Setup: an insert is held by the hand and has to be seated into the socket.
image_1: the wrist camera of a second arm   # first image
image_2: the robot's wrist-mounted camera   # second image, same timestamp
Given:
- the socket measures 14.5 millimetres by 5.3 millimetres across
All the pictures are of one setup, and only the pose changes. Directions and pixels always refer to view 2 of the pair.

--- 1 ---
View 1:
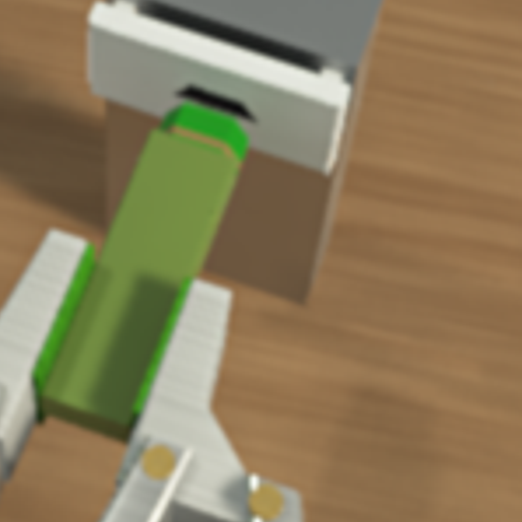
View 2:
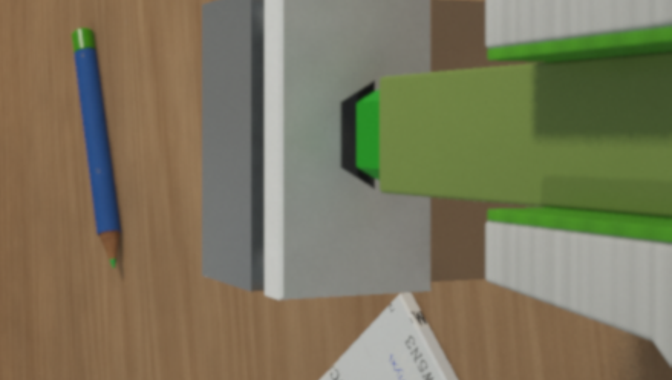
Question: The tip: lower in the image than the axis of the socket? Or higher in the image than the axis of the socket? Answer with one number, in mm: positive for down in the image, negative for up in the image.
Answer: 0

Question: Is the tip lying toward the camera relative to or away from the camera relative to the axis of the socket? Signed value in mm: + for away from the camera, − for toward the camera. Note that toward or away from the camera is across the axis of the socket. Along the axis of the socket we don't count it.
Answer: 0

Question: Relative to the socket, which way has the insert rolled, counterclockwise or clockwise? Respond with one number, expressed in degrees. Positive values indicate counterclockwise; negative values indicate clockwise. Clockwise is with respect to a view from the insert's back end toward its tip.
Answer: 0

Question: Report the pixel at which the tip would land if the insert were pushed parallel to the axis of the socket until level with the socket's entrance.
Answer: [357, 134]

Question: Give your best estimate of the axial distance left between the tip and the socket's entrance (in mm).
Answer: 3 mm

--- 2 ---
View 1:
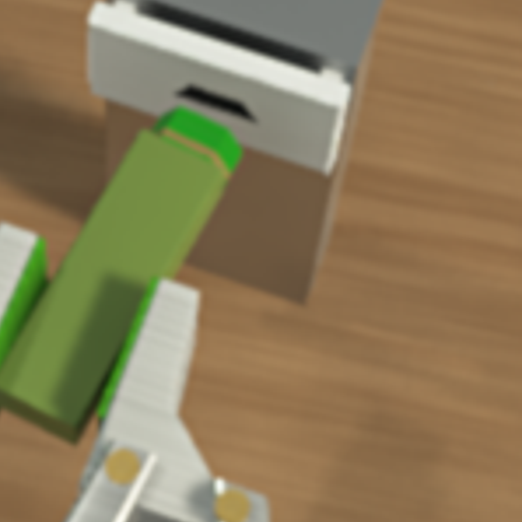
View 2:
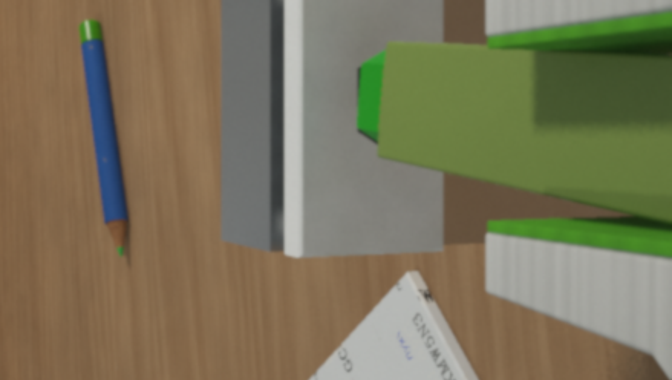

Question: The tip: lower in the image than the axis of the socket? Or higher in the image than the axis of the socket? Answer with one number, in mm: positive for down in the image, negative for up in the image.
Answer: -1

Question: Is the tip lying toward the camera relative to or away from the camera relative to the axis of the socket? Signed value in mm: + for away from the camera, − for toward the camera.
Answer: -5

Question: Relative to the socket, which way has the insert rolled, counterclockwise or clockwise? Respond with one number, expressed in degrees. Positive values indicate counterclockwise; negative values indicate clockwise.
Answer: 0

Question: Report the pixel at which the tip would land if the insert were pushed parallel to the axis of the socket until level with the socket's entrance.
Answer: [341, 97]

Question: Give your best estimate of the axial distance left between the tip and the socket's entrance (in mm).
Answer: 7 mm

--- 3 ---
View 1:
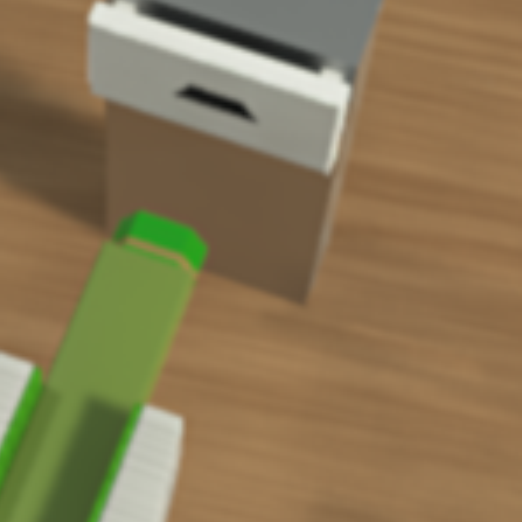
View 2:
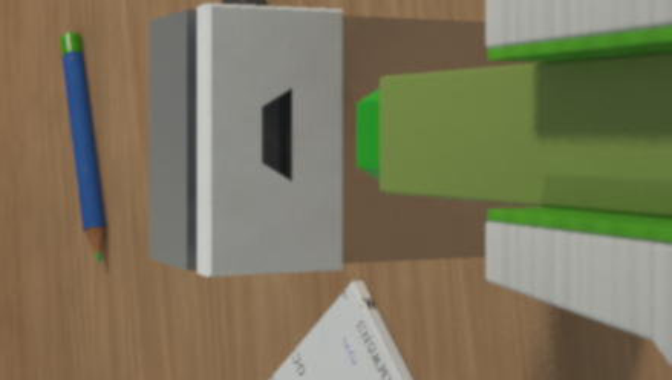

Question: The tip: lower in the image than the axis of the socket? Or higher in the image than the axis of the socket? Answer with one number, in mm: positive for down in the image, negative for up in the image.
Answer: 0

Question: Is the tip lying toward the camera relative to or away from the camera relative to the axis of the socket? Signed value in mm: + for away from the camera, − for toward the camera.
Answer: 0

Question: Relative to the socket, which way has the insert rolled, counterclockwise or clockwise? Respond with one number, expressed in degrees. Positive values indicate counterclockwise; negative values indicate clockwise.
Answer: 0

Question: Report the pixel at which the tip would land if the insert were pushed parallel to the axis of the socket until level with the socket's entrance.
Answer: [277, 134]

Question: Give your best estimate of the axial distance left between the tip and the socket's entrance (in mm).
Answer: 22 mm

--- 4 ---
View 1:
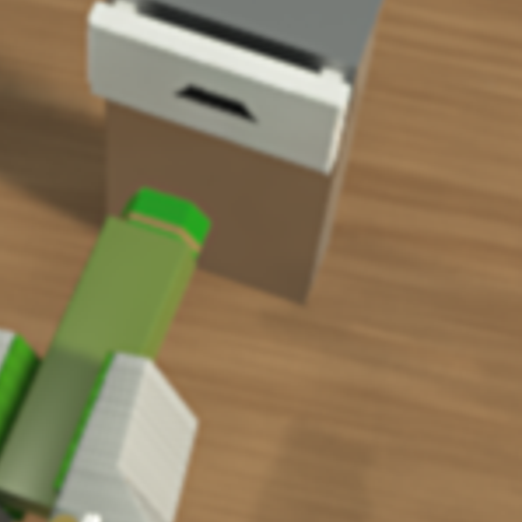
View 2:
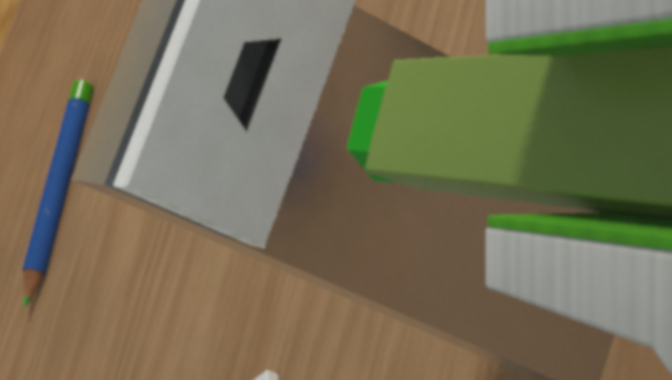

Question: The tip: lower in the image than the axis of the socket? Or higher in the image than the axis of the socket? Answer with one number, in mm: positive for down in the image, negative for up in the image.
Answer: 7

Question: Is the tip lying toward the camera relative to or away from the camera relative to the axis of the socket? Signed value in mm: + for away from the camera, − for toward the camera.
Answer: 9

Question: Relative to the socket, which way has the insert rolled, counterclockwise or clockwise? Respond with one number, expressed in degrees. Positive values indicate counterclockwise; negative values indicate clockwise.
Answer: 7

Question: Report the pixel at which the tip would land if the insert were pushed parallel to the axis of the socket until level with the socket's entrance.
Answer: [308, 124]

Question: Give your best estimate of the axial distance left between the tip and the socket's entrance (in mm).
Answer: 13 mm

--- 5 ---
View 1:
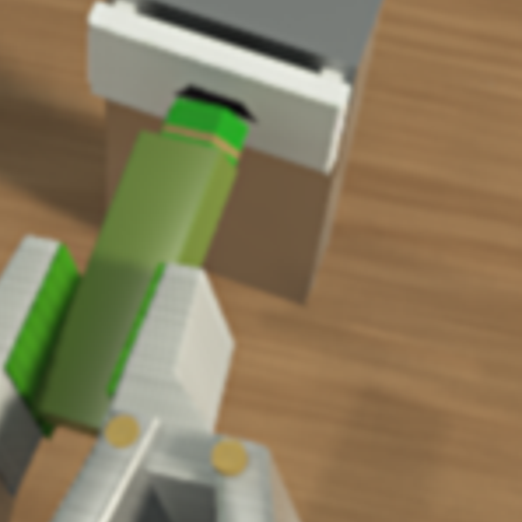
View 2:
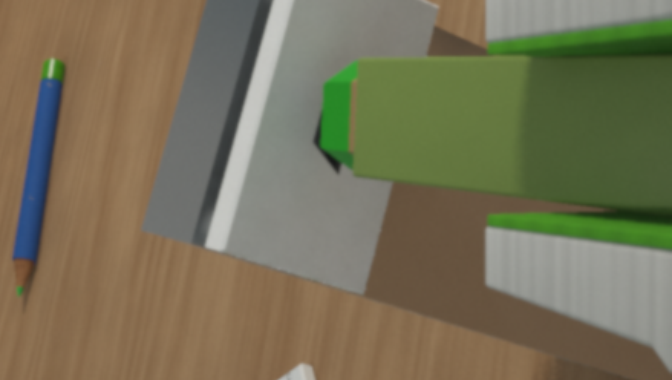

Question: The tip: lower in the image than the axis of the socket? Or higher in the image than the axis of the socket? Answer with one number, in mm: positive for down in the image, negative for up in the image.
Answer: 0

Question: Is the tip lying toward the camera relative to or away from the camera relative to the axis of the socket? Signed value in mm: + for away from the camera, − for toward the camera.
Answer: -3

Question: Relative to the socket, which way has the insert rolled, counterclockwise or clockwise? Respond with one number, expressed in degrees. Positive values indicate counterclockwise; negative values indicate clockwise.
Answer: 17

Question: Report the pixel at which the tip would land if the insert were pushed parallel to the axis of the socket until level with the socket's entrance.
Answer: [317, 115]

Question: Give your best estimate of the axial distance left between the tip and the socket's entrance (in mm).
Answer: 3 mm
